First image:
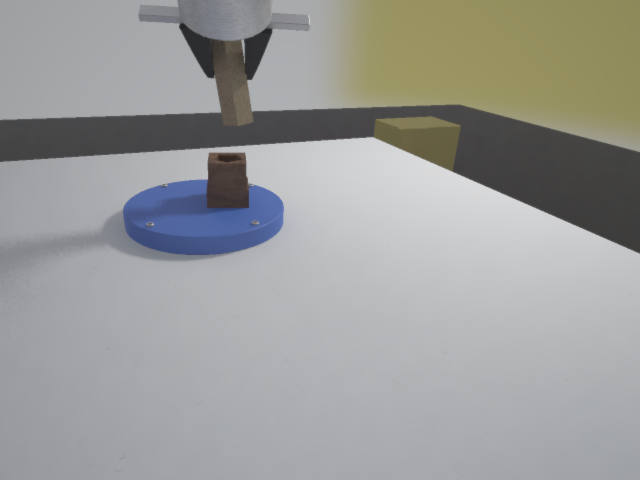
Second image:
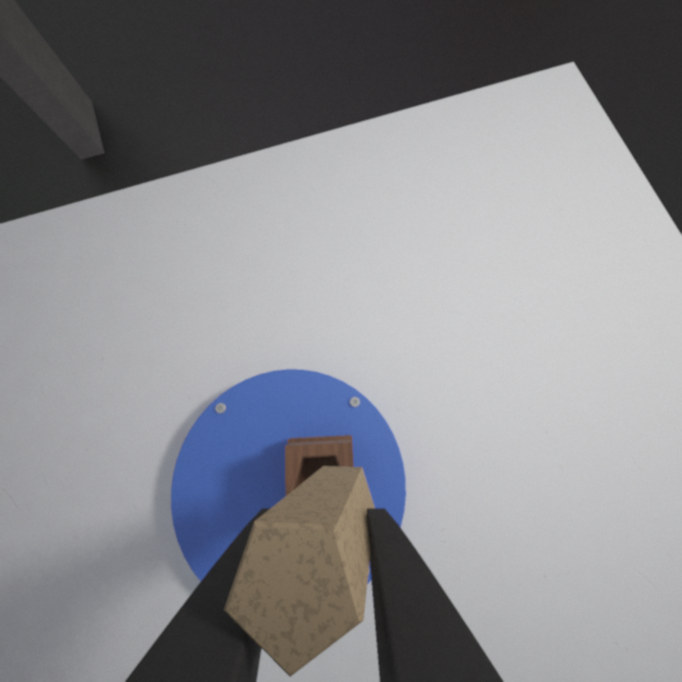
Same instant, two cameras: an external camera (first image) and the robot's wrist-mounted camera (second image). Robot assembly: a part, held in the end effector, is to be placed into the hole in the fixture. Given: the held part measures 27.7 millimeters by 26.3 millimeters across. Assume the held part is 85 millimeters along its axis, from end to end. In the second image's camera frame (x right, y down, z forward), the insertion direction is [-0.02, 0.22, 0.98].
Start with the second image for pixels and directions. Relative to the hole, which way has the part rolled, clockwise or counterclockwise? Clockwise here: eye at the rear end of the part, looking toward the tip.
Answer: clockwise
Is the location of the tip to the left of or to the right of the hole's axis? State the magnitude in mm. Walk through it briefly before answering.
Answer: Tip at (342, 495), hole at (319, 480)
Gap along the axis ≈ 33.4 mm
Pushed straight in, it lands at (341, 481)
Its miss has a component of 21.9 px right
Scale that way ≈ 1.89 px/mm
Offset = 21.9 / 1.89 = 11.6 mm
Answer: right, 11.6 mm
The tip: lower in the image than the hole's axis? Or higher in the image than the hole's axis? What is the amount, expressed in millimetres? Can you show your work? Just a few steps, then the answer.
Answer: Tip at (342, 495), hole at (319, 480)
Gap along the axis ≈ 33.4 mm
Pushed straight in, it lands at (341, 481)
Its miss has a component of 0.3 px toward the bottom of the picture
Scale that way ≈ 2.02 px/mm
Offset = 0.3 / 2.02 = 0.1 mm
Answer: lower, 0.1 mm
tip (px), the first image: (238, 123)
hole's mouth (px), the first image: (227, 157)
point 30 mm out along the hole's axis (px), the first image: (226, 126)
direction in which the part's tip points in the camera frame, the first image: [0.08, 0.89, 0.45]
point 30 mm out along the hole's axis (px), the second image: (316, 493)
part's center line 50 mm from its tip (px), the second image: (322, 532)
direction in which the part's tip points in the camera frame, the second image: [0.12, 0.22, 0.97]
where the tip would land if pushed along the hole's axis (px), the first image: (239, 158)
